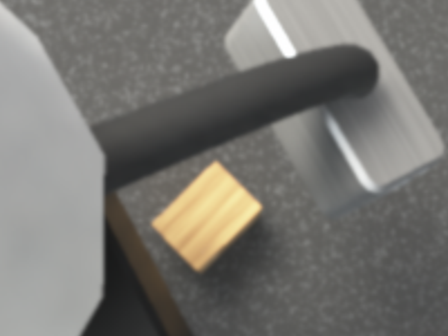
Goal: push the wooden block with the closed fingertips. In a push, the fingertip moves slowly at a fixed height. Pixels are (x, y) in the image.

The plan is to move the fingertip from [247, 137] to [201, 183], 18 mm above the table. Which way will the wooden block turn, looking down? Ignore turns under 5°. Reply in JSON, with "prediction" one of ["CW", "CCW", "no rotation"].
{"prediction": "CCW"}
